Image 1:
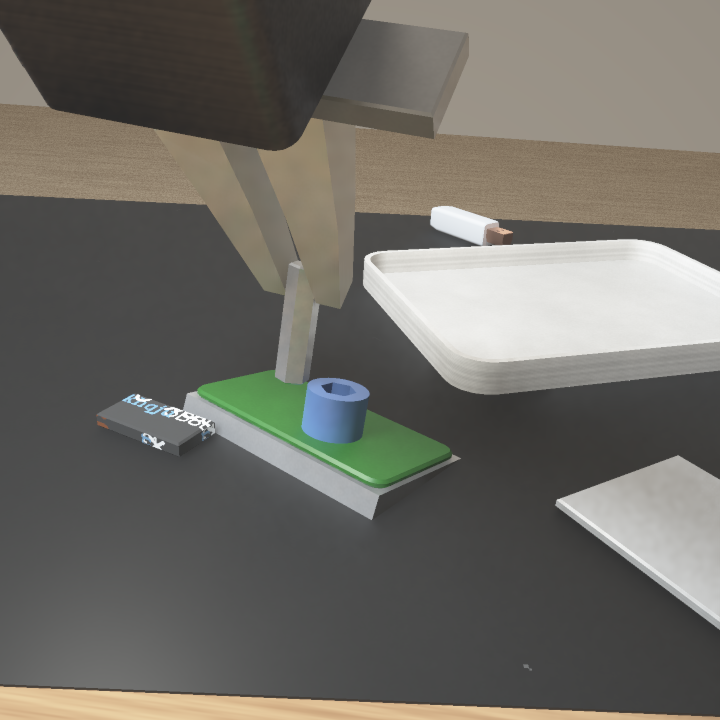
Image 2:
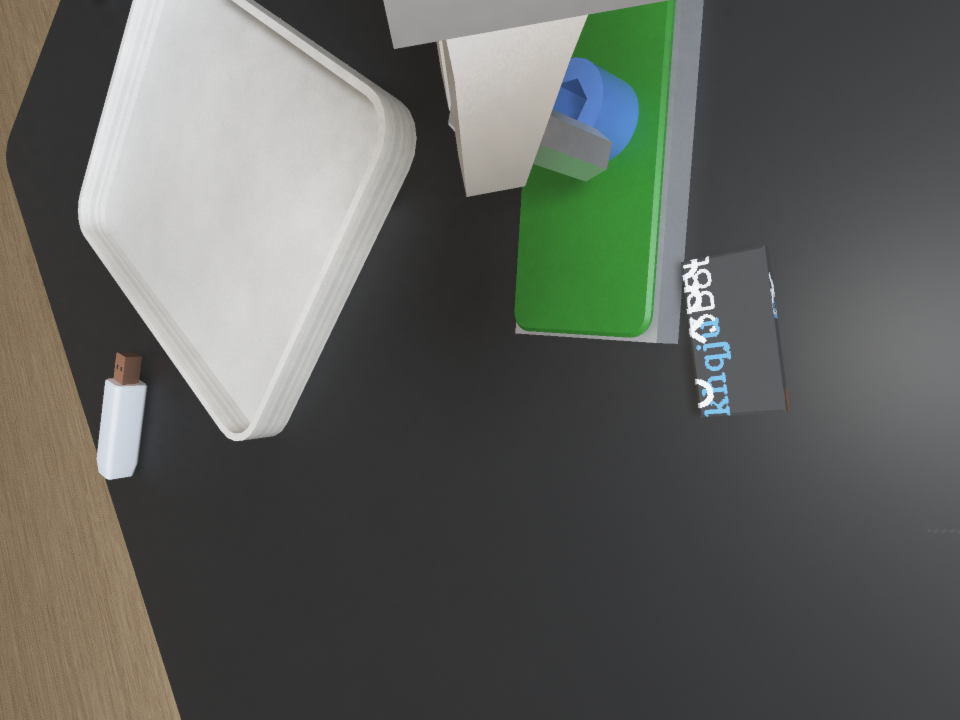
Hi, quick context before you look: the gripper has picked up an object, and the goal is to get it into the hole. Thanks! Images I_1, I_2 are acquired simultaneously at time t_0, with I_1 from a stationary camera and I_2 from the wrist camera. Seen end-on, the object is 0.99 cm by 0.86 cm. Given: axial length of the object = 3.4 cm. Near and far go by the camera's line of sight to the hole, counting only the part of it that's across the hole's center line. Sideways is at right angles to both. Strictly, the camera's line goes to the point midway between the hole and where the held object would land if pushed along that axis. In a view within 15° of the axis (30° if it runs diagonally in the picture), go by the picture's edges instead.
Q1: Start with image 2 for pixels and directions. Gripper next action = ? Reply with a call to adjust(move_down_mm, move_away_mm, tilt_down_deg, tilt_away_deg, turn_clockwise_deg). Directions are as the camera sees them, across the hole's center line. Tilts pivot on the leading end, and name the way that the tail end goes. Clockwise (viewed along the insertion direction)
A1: adjust(-6.7, 12.1, 0, 0, 20)
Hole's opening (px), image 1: (338, 389)
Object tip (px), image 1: (291, 379)
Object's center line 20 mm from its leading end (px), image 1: (300, 313)
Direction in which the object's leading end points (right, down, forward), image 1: [-0.15, 0.94, 0.31]
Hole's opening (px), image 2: (565, 104)
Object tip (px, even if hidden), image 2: (592, 156)
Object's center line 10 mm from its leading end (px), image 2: (561, 143)
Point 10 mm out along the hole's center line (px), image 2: (533, 89)
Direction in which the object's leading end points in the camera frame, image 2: [0.71, -0.01, 0.70]
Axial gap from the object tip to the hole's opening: 0.2 mm
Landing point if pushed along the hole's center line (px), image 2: (593, 156)
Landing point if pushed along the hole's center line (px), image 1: (291, 380)
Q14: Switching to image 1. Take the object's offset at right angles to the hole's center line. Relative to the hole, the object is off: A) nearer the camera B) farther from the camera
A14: B
